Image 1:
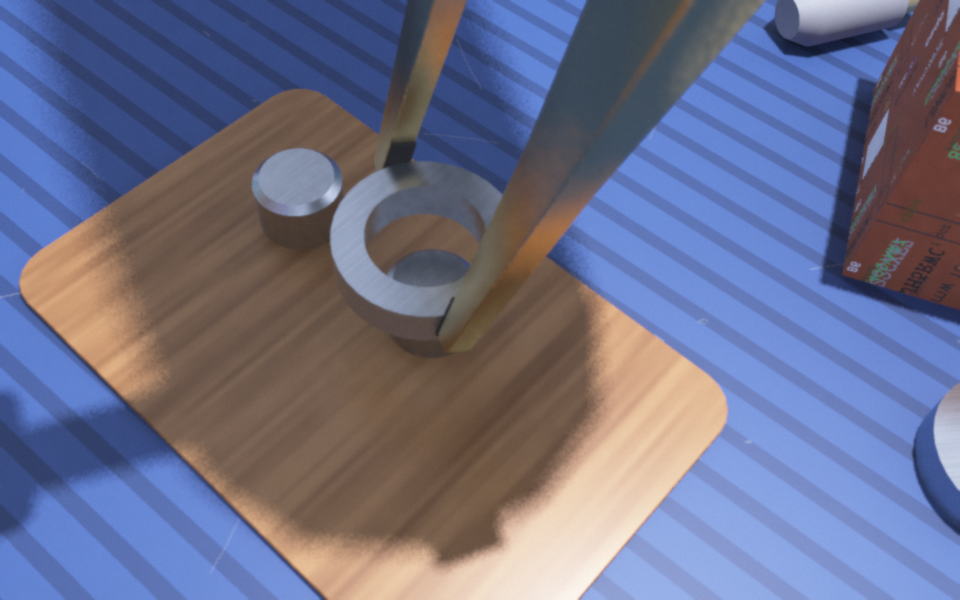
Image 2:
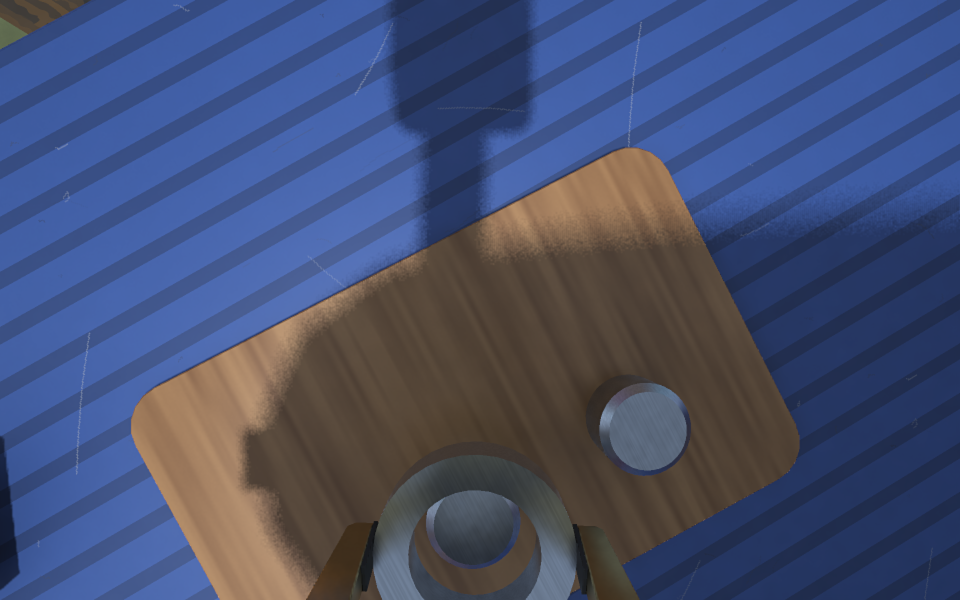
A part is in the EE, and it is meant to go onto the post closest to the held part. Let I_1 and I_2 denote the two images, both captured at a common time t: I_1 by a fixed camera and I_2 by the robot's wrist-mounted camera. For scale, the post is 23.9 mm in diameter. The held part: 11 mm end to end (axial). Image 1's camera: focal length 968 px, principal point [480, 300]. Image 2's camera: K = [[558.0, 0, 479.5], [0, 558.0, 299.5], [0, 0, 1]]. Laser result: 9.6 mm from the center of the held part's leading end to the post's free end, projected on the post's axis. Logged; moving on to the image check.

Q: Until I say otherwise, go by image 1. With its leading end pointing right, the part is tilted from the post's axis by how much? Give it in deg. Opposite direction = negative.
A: -1

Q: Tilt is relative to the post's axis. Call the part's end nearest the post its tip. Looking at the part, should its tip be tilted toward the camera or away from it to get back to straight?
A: toward

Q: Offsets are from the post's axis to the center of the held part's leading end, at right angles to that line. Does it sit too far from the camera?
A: No.
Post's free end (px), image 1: [432, 282]
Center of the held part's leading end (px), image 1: [424, 261]
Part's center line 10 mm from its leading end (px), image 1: [425, 237]
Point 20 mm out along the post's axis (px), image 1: [432, 232]
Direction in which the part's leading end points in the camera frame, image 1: [-0.06, 0.52, 0.85]
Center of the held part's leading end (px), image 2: [475, 534]
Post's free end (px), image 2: [473, 525]
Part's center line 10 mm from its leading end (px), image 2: [474, 554]
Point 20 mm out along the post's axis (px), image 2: [477, 564]
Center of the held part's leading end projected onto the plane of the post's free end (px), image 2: [473, 517]
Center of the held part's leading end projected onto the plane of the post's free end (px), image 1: [424, 284]
